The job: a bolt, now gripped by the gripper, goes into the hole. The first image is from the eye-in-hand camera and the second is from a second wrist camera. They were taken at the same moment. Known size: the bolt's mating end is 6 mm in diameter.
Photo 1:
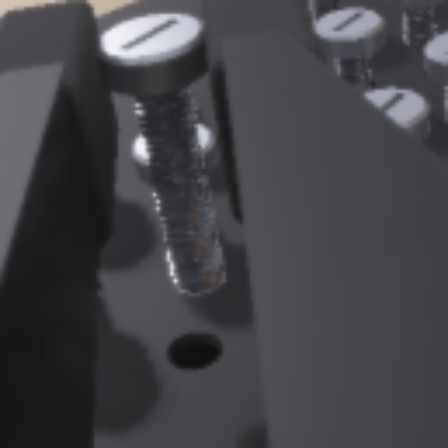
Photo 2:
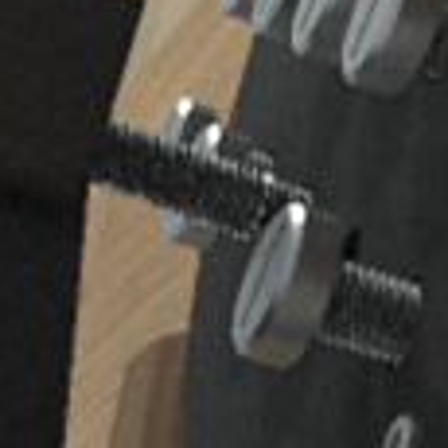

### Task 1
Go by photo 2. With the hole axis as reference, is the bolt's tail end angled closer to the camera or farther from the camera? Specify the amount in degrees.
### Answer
Farther, 1.3 deg
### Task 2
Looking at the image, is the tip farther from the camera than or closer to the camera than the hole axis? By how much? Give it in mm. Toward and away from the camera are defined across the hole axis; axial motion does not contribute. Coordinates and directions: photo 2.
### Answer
Closer, 1.0 mm
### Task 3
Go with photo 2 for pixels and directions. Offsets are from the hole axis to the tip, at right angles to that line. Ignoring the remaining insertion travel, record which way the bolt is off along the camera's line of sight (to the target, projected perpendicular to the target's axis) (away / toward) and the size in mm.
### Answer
Toward, 1.0 mm
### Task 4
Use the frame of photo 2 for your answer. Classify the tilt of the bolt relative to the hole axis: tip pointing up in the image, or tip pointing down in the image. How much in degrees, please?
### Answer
Down, 0.6 deg
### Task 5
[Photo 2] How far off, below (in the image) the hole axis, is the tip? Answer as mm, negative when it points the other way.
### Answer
-2.1
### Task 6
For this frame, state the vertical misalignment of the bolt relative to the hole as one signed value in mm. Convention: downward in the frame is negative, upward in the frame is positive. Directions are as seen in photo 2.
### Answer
+2.1 mm
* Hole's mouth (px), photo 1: (194, 350)
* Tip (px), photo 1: (200, 281)
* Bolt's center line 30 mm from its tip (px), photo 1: (151, 42)
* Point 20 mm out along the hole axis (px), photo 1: (166, 213)
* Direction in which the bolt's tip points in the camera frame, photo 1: [0.18, 0.90, 0.40]
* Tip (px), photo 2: (259, 207)
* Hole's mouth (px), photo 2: (343, 264)
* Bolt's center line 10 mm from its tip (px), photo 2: (153, 169)
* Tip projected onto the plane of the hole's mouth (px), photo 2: (355, 241)
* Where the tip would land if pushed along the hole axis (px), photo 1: (212, 342)
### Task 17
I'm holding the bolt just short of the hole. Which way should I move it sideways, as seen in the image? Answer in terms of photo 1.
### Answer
Left.
